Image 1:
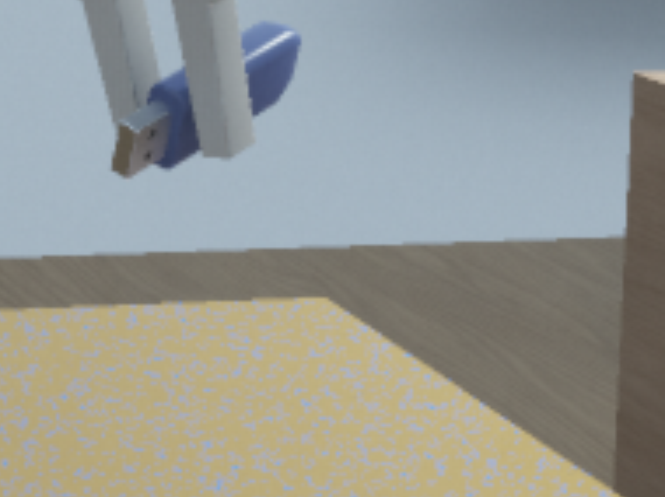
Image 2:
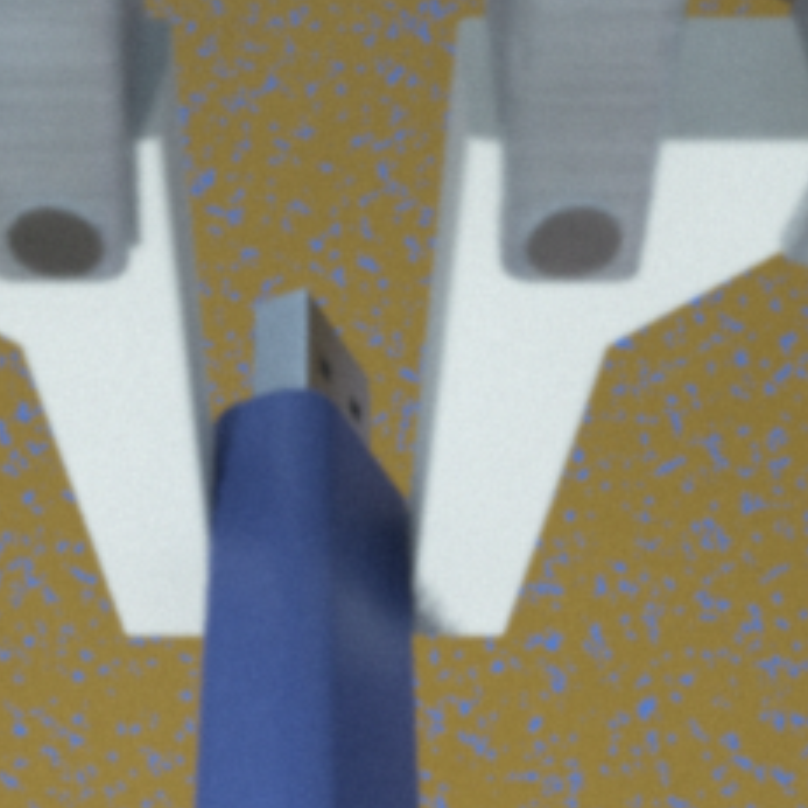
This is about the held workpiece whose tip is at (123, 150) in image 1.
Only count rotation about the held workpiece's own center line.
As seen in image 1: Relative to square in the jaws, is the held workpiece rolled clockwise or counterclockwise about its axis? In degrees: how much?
Clockwise, 26°
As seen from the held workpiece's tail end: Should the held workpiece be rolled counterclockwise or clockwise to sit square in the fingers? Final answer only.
Clockwise
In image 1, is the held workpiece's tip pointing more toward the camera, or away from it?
Toward
